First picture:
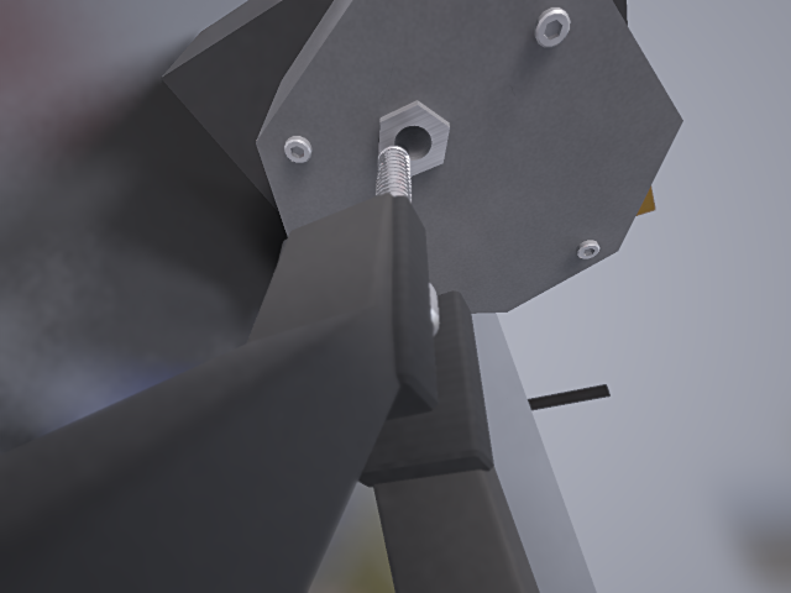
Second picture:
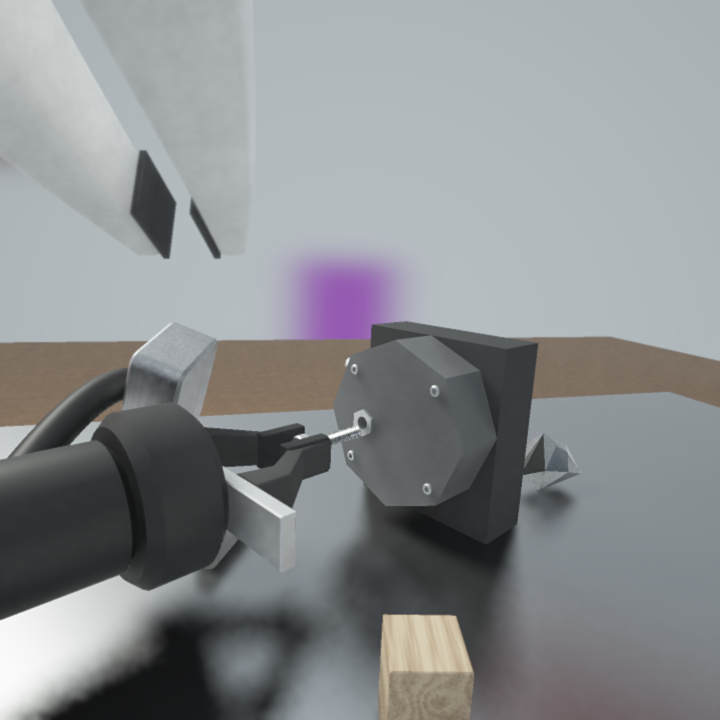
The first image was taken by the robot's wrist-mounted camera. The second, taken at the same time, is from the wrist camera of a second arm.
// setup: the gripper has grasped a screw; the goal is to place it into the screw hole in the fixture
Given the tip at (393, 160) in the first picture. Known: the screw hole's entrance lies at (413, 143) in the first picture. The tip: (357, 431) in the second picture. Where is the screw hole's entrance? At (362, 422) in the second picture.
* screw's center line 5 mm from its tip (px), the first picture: (393, 176)
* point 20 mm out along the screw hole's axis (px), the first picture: (416, 213)
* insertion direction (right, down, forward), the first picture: [0.00, -0.77, 0.64]
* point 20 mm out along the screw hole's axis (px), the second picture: (332, 431)
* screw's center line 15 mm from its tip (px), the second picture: (335, 437)
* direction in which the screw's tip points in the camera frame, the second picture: [0.71, -0.11, 0.69]
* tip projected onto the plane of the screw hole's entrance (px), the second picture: (361, 430)
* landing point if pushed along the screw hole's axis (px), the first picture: (393, 151)

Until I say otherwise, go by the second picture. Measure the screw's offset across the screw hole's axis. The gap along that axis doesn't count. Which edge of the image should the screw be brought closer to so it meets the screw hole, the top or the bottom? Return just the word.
top

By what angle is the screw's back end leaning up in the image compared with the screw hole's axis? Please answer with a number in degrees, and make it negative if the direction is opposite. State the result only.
0

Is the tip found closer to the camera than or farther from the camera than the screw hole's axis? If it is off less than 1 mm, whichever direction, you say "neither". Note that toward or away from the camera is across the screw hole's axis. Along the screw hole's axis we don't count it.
farther

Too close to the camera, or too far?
Too far.

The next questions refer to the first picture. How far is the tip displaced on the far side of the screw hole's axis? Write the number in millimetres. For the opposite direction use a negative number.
1.4

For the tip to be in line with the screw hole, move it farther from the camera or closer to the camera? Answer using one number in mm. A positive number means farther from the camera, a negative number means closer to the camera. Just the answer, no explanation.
-1.4
